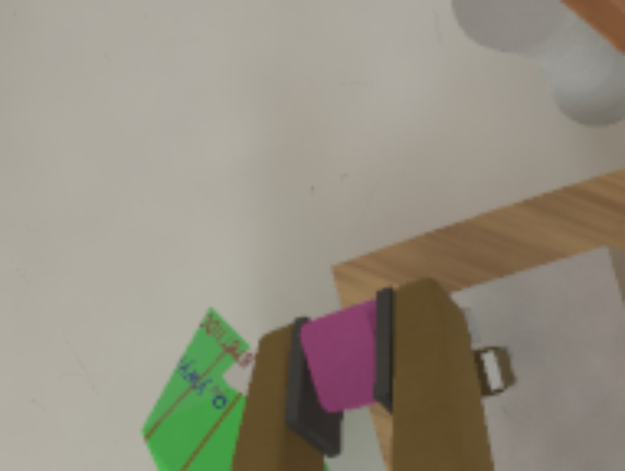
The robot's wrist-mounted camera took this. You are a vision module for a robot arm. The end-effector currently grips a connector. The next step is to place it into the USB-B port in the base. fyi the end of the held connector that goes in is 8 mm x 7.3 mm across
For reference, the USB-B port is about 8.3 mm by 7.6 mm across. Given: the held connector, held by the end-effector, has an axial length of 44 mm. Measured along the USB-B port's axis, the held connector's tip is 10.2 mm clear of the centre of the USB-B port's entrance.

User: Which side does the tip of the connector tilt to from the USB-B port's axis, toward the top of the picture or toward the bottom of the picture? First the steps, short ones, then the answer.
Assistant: Tip at (456, 330)
30 mm back along its center line: (386, 348)
If it were straight, that would be at (377, 336)
The difference has a component of 13.7 px toward the bottom of the picture
At about 7.47 px/mm, that's 13.7 / 7.47 = 1.8 mm
Its tail end leans asin(1.8 / 30) = 3° that way, so its tip points toward the top of the picture
Final answer: Up

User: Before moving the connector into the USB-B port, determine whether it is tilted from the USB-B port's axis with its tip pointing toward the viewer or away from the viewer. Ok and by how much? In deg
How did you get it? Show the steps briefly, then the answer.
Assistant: Tip at (456, 330)
30 mm back along its center line: (386, 348)
If it were straight, that would be at (377, 336)
The difference has a component of 7.0 px toward the viewer
At about 6.81 px/mm, that's 7.0 / 6.81 = 1.0 mm
Its tail end leans asin(1.0 / 30) = 2° that way, so its tip points away from the viewer
Final answer: Away, 2°

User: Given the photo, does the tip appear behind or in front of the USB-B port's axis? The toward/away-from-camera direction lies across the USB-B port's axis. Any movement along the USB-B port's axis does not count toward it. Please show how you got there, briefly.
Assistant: Tip at (456, 330), USB-B port at (491, 370)
Gap along the axis ≈ 10.2 mm
Pushed straight in, it lands at (477, 329)
Its miss has a component of 8.7 px away from the viewer
Scale that way ≈ 5.54 px/mm
Offset = 8.7 / 5.54 = 1.6 mm
Final answer: Behind

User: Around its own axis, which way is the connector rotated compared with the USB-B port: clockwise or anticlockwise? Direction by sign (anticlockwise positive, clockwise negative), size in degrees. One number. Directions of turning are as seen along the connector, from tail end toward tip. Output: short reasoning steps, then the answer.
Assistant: Across its tip, its midline runs from (449, 307) to (463, 354)
Matched to the USB-B port, that would run from (449, 307) to (463, 354)
So it's rolled about 0°
Final answer: 0
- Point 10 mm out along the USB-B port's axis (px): (471, 374)
